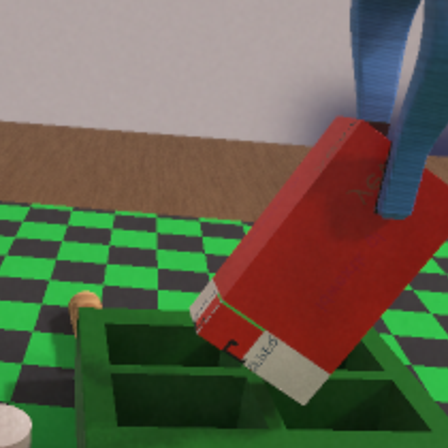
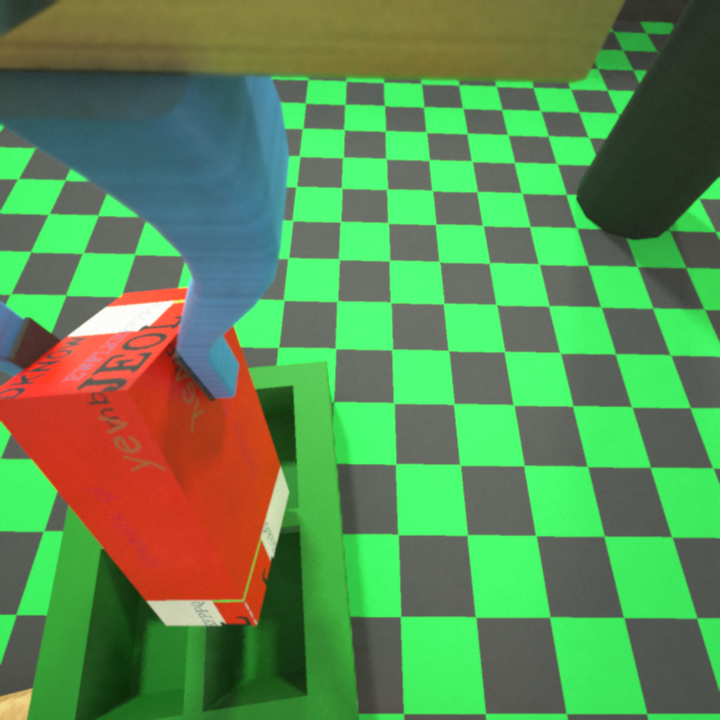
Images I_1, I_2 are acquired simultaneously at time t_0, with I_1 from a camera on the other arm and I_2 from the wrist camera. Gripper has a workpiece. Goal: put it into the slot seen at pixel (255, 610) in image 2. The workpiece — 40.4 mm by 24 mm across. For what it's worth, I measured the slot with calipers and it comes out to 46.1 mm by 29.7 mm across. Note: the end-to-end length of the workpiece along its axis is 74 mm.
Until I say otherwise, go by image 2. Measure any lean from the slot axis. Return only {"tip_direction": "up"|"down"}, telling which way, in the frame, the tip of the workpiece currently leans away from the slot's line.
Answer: {"tip_direction": "down"}

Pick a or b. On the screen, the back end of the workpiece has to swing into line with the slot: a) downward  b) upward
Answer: a

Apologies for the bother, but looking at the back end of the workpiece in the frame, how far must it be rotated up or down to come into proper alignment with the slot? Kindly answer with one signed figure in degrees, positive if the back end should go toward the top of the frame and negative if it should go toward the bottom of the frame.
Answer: -30°

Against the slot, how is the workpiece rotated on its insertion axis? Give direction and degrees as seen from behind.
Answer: Clockwise 8°

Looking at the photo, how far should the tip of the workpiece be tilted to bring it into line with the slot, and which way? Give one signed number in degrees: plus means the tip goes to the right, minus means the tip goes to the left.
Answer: -8°

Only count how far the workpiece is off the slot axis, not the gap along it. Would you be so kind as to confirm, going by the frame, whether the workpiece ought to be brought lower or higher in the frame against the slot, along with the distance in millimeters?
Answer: Lower, 16.7 mm

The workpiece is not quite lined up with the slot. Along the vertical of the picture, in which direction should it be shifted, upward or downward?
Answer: Downward

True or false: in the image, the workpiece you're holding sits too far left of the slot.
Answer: True

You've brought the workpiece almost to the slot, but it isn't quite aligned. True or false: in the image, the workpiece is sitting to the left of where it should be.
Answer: True

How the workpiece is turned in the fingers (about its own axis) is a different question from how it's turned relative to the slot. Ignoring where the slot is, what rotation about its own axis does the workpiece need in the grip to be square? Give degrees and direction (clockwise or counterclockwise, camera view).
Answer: 4° counterclockwise

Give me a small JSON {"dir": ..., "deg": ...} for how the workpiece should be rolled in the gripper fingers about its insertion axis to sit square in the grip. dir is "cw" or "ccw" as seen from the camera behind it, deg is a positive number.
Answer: {"dir": "ccw", "deg": 4}

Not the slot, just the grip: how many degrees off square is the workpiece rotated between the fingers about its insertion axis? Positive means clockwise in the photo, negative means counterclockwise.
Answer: 4°
